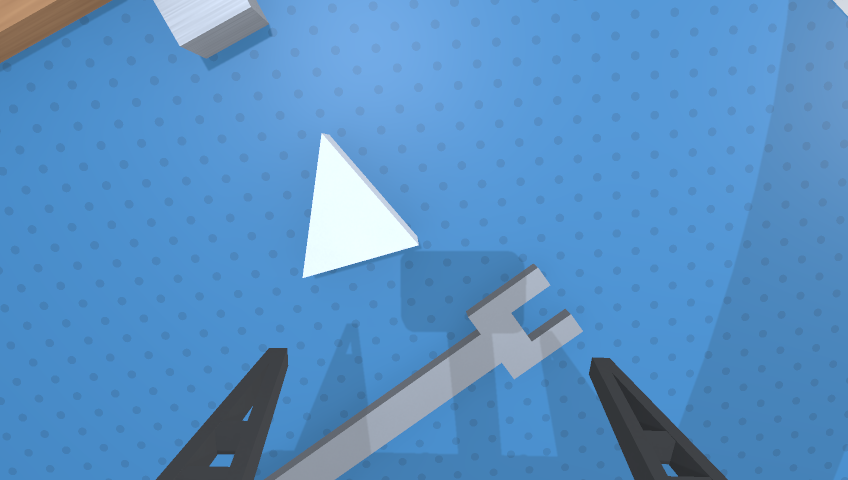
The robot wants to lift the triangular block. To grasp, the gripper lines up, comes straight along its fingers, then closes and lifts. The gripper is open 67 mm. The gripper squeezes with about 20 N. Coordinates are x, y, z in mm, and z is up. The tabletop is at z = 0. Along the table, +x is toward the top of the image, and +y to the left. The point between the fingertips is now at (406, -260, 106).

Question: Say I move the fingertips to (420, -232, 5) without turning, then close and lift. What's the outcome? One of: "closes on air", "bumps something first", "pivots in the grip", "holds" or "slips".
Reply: holds
